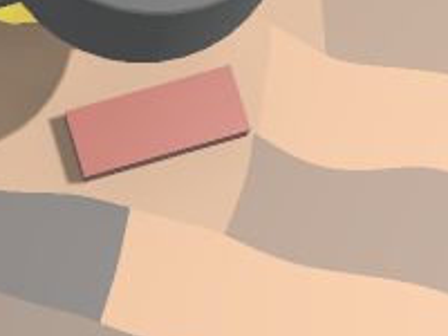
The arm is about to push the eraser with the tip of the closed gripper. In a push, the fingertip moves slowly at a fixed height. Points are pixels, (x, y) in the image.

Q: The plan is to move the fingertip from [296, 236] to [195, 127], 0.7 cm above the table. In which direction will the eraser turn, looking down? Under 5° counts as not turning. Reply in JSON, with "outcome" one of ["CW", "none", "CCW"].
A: {"outcome": "CCW"}
